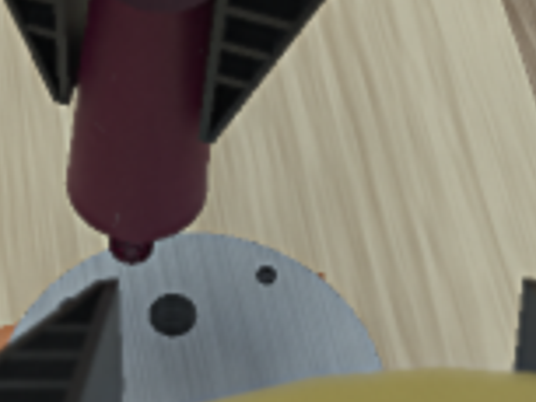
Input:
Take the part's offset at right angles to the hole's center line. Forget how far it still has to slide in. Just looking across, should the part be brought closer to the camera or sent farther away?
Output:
closer
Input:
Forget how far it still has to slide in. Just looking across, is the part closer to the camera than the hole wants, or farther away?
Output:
farther away
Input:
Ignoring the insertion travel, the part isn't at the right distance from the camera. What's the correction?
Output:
Bring it closer to the camera.
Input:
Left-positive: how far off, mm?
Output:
8.8 mm
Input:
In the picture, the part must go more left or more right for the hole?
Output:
More right
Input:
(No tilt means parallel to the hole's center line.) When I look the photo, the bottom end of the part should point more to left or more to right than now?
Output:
right
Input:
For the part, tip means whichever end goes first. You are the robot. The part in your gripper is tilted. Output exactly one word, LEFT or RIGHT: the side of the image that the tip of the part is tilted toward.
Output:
LEFT
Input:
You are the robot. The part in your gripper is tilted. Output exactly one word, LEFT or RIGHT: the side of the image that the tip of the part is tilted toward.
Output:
LEFT
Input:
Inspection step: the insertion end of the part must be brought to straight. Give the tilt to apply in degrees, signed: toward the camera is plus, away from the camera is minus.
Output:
-3°
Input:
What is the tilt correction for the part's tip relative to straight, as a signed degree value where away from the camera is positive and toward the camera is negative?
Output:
+3°
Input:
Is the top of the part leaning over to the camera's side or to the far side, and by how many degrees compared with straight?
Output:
To the far side, 3 degrees.
